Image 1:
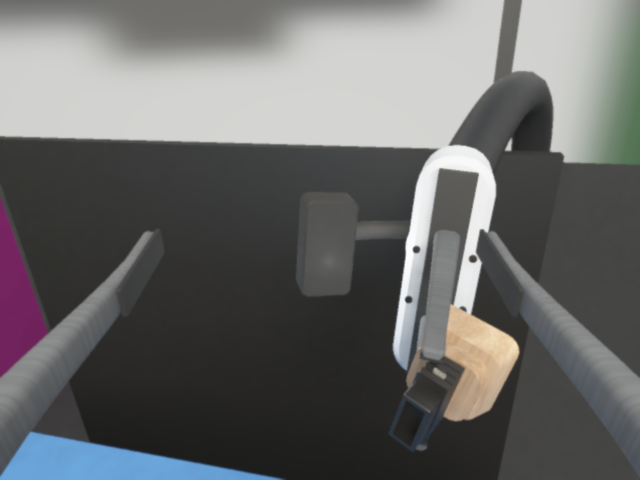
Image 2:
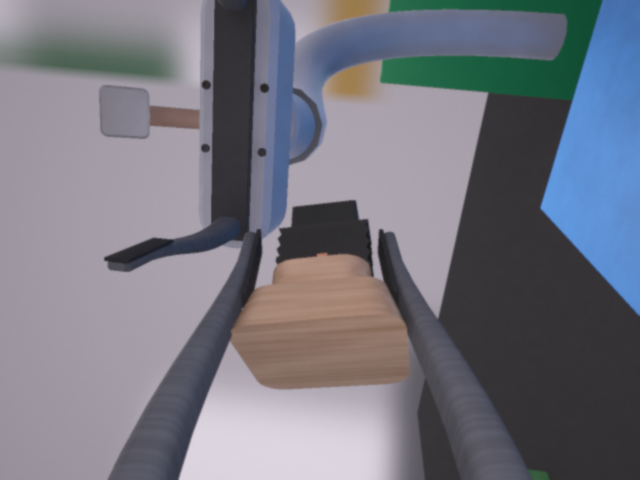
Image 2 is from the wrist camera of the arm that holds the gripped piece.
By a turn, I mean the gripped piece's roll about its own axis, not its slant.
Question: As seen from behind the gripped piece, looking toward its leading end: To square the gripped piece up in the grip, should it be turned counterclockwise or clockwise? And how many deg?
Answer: 10.2° clockwise

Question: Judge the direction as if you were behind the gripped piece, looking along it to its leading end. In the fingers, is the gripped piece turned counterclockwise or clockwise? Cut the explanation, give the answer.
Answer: counterclockwise

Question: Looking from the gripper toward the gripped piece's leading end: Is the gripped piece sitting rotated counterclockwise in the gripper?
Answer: yes

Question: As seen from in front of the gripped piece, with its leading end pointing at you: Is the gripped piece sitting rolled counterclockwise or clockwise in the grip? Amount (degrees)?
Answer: 10.2° clockwise
